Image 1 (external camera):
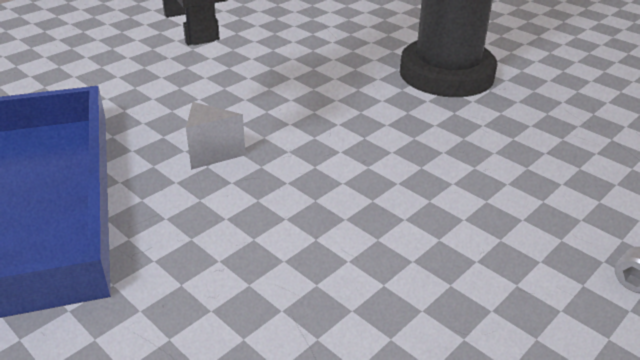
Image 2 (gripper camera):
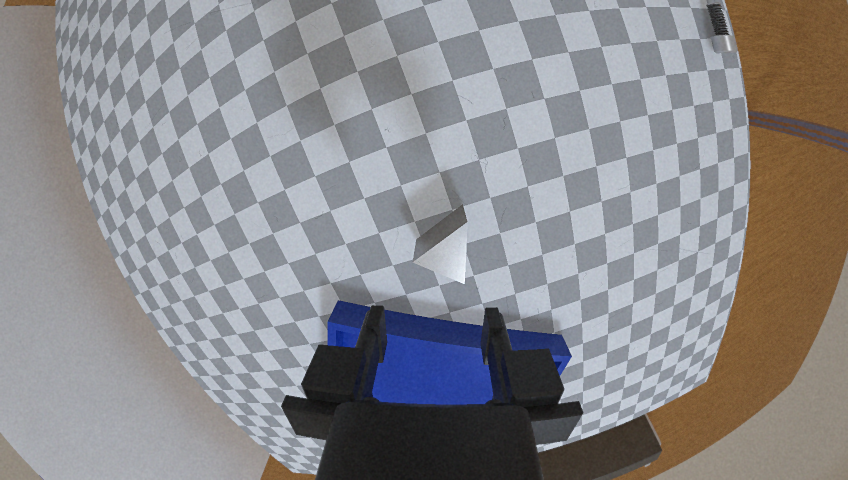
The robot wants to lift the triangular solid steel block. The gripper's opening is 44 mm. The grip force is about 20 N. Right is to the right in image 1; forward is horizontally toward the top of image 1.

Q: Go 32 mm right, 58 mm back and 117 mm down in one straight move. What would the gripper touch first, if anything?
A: The triangular solid steel block
